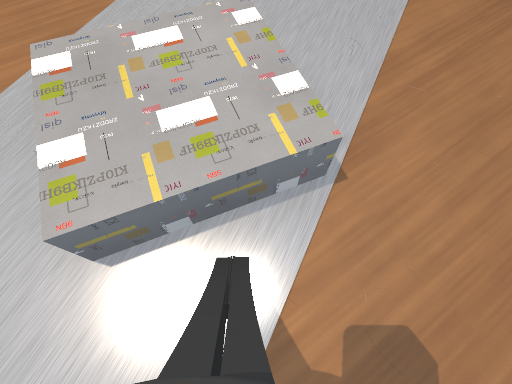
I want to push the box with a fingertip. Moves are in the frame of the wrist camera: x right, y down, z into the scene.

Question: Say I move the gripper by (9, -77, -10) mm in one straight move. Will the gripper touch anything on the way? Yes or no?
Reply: Yes

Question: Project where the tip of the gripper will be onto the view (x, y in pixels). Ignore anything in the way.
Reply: (251, 99)
